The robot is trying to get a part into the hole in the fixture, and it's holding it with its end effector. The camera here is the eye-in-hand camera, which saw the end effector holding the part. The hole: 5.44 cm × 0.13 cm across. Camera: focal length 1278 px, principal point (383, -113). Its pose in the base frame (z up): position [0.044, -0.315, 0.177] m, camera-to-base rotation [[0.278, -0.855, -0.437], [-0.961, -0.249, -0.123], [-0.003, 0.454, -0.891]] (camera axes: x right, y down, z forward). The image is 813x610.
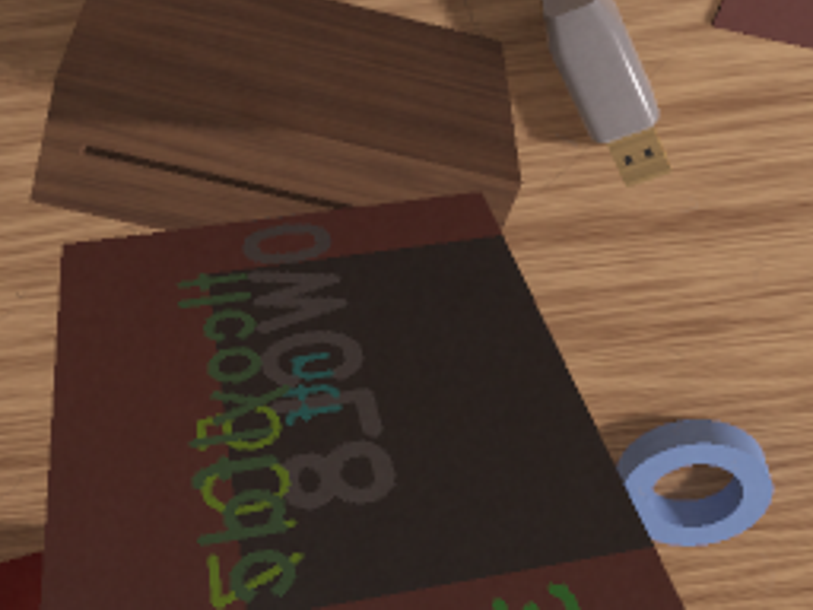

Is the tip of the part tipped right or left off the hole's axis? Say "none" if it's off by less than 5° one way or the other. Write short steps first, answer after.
Tip at (278, 218)
50 mm back along its center line: (343, 527)
If it were straight, that would be at (237, 585)
The difference has a component of 98.3 px right
At about 10.75 px/mm, that's 98.3 / 10.75 = 9.1 mm
Its rear end leans asin(9.1 / 50) = 10° that way, so its tip points left
So: left
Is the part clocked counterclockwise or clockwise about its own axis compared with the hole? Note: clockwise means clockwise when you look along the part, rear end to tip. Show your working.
Across its tip, its midline runs from (73, 244) to (471, 194)
Matched to the hole, that would run from (76, 194) to (463, 241)
So it's rolled about 16° counterclockwise
So: counterclockwise
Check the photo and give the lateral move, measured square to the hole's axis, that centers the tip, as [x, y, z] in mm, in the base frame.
[-8.4, -0.5, 0.0]
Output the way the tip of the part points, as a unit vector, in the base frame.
[-0.18, 0.16, -0.97]
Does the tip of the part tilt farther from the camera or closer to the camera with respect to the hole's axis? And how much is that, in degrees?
farther, 9°
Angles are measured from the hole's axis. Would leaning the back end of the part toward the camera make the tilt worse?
Yes
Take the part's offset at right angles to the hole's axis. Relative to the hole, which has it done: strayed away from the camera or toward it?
toward
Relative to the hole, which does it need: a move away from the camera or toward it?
away
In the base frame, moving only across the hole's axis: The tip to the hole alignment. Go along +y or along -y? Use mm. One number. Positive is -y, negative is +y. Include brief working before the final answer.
Move right ≈ -0.8 mm, along [0.15, -0.99, 0.00]
Move farther from the camera ≈ 8.4 mm, along [-0.99, -0.15, 0.00]
y: -0.8 × -0.99 + 8.4 × -0.15 = -0.5 mm
So: 0.5
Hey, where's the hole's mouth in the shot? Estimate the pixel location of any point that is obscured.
(274, 194)
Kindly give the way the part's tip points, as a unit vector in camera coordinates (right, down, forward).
[-0.20, -0.33, 0.92]
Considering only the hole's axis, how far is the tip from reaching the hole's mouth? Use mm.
14.3 mm
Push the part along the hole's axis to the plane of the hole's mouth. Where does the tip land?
(285, 148)
